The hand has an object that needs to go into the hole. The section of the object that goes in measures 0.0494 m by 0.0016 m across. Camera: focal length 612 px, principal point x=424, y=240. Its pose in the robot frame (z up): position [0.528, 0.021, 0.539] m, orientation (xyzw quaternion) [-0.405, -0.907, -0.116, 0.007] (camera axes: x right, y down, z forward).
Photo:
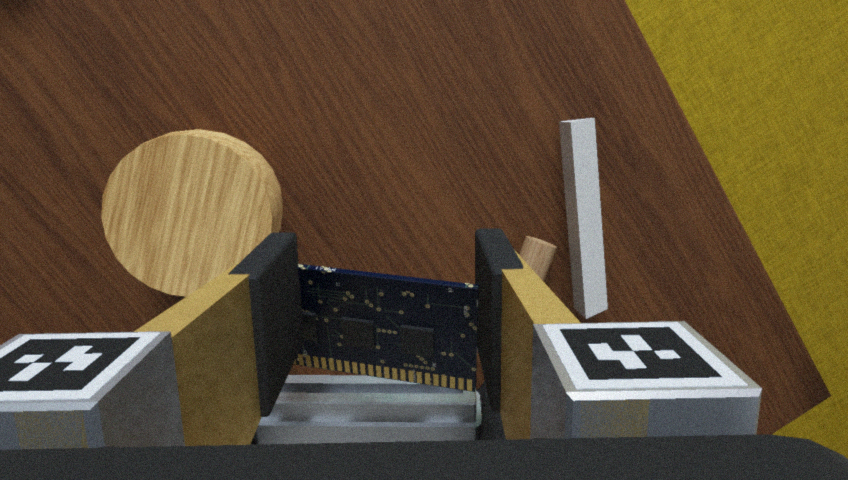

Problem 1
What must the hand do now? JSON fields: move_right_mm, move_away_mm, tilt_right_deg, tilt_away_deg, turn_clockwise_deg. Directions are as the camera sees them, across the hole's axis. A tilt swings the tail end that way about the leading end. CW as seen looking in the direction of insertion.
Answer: {"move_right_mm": -2.7, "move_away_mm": 7.3, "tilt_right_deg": 0, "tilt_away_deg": 0, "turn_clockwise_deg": -12}

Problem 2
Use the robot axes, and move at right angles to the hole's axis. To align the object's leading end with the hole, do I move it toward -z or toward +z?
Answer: -z

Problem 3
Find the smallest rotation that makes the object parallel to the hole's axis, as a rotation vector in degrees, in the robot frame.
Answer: [0, 0, 0]

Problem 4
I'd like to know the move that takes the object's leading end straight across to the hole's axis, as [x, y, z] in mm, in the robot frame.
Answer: [0.3, -3.7, -6.9]

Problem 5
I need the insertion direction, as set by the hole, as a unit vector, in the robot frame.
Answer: [0.66, 0.67, -0.34]

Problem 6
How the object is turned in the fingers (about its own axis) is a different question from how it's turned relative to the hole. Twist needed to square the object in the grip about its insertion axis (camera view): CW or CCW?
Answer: CCW

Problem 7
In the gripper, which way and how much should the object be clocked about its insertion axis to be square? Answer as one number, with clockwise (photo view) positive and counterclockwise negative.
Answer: -14°
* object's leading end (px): x=375, y=375
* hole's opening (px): x=365, y=388
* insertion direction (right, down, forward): [0.01, 0.85, 0.53]
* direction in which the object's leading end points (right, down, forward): [0.02, 0.85, 0.53]
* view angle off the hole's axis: 45°
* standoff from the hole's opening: 11 mm
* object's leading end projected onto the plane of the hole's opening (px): x=377, y=408
